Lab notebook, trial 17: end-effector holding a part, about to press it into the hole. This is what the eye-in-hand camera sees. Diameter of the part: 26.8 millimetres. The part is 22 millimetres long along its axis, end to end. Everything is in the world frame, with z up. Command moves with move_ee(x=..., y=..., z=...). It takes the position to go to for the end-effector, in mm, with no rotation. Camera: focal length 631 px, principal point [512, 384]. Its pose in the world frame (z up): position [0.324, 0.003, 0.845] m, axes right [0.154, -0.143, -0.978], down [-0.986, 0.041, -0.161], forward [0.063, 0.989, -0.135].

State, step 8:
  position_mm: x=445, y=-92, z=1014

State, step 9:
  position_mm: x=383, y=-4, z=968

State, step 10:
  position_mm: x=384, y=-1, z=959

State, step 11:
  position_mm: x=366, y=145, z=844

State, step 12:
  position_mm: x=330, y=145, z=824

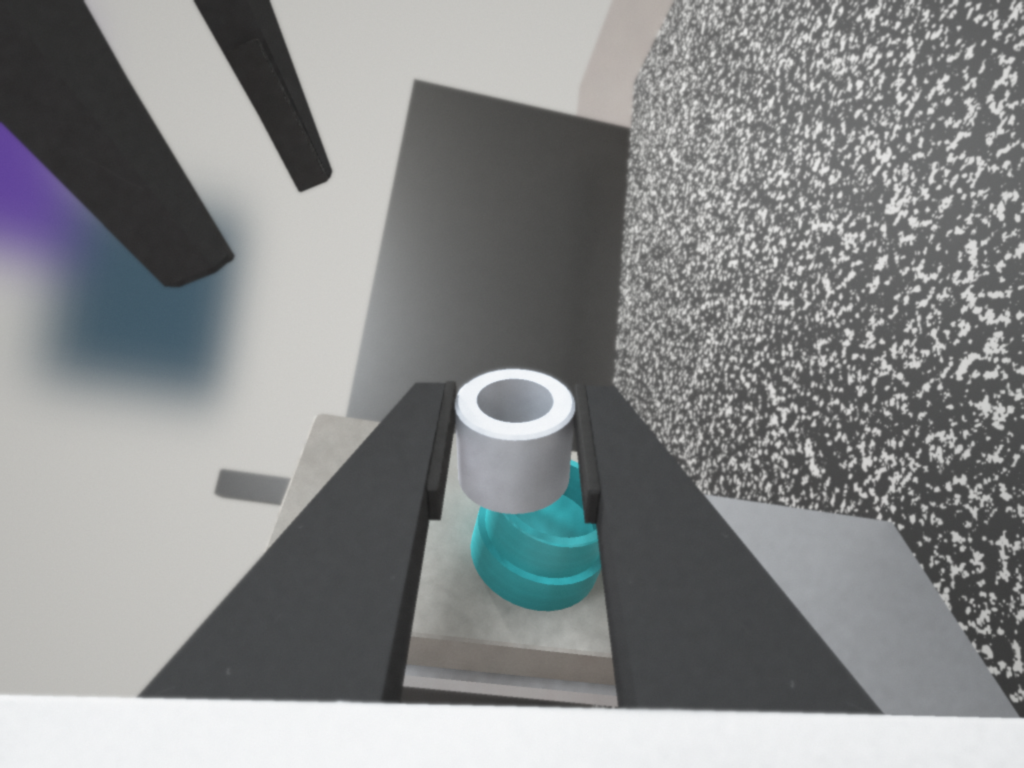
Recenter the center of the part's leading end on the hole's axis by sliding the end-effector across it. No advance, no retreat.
move_ee(x=334, y=149, z=810)
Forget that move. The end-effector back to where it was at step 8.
move_ee(x=445, y=-92, z=1014)
